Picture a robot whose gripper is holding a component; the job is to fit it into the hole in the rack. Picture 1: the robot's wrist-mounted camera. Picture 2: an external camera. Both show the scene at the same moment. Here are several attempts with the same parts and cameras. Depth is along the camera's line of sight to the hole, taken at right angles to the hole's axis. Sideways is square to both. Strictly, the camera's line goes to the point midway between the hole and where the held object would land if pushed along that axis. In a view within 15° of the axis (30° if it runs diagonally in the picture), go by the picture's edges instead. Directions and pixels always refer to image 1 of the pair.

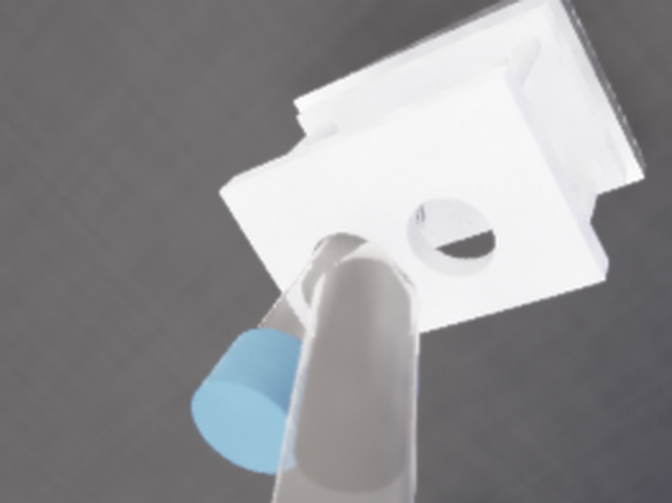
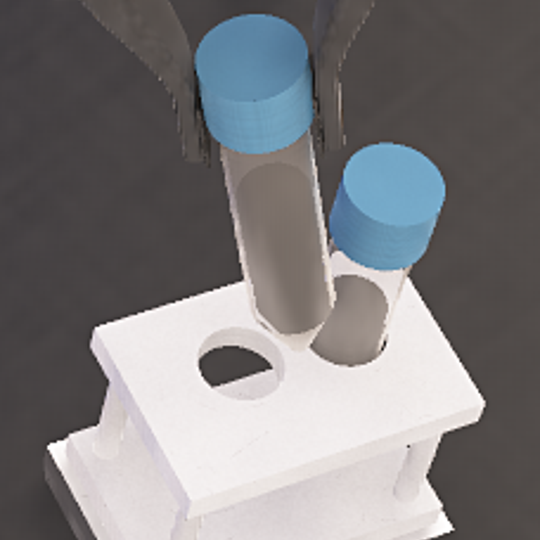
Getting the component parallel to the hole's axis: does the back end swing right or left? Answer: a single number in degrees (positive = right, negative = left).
-14
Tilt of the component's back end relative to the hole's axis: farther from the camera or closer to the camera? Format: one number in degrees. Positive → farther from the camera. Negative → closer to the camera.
-8
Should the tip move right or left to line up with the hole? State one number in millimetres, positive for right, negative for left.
10.0
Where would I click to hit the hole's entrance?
(450, 238)
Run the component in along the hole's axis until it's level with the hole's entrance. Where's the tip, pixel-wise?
(409, 196)
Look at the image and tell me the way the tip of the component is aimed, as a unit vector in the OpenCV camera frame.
[-0.04, -0.41, 0.91]
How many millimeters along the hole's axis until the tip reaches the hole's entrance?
18.7 mm

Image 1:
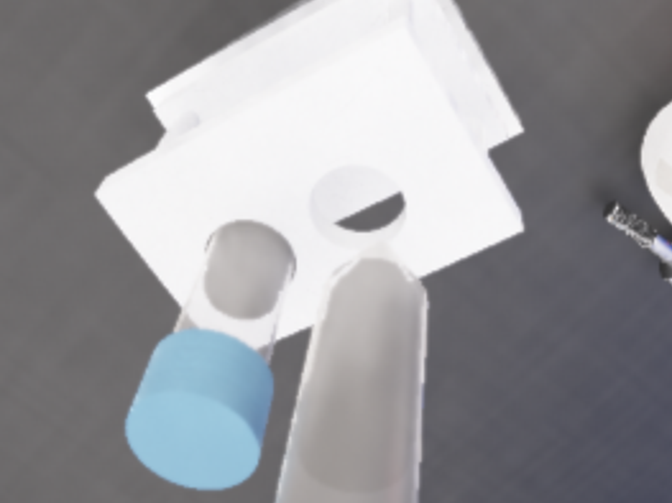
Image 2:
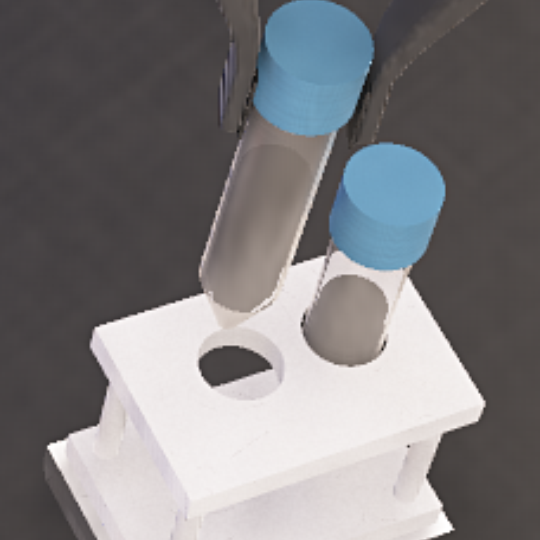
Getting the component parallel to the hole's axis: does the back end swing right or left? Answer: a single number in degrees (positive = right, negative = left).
1
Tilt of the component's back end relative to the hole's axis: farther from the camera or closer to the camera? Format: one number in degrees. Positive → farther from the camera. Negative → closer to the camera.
0
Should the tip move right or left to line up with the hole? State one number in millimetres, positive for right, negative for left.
-4.8
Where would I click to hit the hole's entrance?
(357, 209)
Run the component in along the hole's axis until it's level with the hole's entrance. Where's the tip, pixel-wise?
(385, 219)
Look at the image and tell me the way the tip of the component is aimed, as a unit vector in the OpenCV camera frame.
[-0.02, -0.41, 0.91]
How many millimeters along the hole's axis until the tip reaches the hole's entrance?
10.1 mm

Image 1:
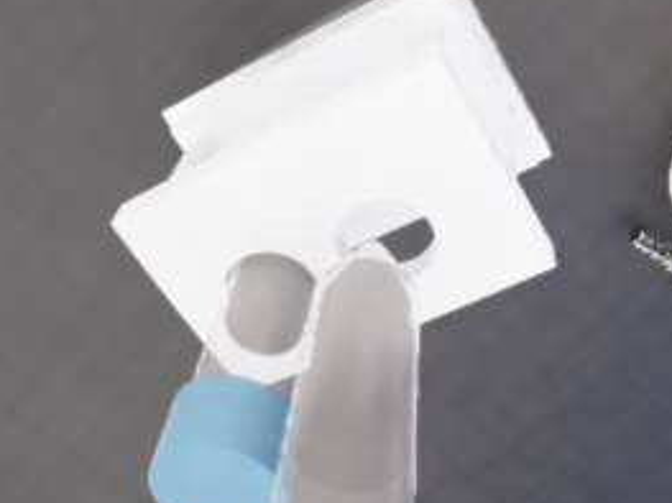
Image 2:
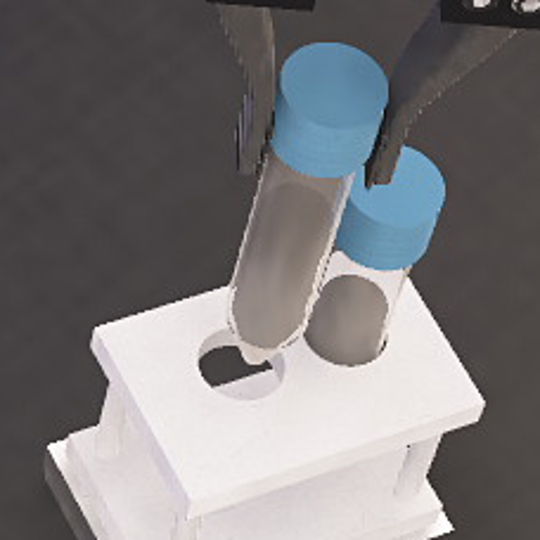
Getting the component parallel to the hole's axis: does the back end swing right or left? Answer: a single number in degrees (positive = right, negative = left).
0
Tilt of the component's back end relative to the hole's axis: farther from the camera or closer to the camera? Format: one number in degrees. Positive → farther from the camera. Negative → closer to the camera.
-1
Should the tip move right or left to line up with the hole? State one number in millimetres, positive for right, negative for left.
1.8
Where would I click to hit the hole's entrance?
(385, 242)
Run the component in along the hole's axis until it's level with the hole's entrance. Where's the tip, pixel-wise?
(374, 241)
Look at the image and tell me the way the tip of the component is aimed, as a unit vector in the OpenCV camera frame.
[-0.04, -0.41, 0.91]
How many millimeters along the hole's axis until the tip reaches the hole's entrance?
2.9 mm

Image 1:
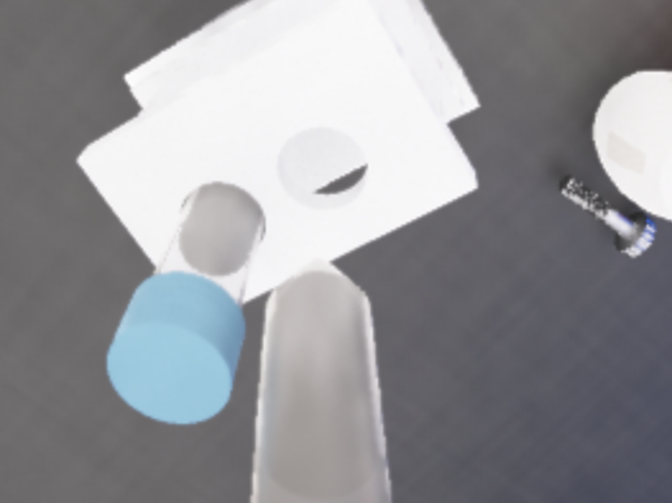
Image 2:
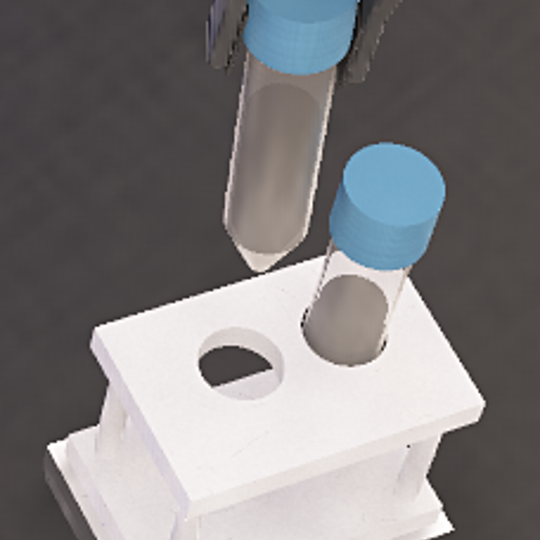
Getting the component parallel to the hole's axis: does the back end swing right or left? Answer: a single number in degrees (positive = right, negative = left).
-4
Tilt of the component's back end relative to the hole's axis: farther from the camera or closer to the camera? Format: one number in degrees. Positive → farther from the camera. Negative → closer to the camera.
-3
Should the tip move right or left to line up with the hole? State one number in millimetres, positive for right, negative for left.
-2.2
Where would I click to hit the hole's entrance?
(322, 169)
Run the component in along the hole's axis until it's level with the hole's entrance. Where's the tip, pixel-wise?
(329, 202)
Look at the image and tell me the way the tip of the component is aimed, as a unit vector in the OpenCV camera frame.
[-0.17, -0.36, 0.92]
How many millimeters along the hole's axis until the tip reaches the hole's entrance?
22.5 mm

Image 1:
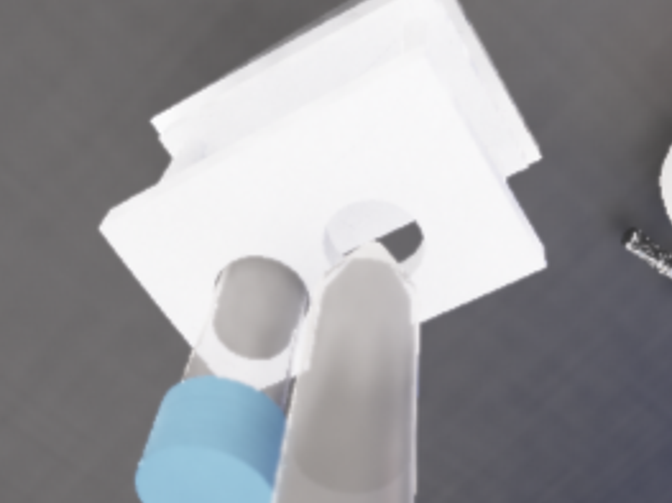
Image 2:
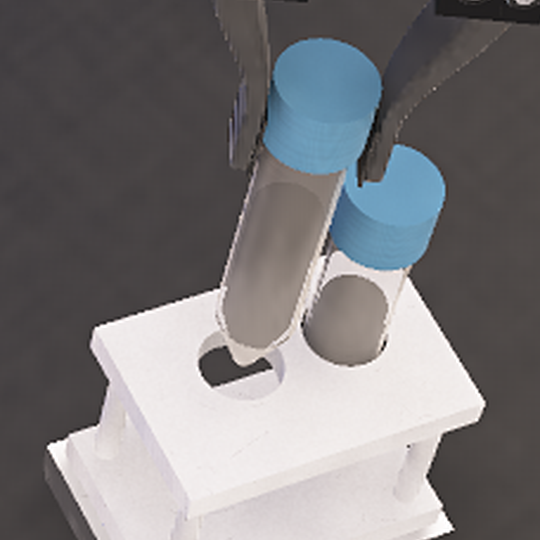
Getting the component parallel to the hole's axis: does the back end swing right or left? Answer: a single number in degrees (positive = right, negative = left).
0
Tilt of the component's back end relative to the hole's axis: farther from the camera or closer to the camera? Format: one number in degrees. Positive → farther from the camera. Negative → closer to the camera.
0
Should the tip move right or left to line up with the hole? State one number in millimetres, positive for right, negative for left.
0.0
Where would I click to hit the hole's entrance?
(373, 245)
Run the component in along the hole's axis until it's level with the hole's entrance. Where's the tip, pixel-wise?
(373, 245)
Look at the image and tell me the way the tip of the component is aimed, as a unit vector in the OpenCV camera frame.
[-0.04, -0.41, 0.91]
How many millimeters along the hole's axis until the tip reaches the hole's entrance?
2.1 mm
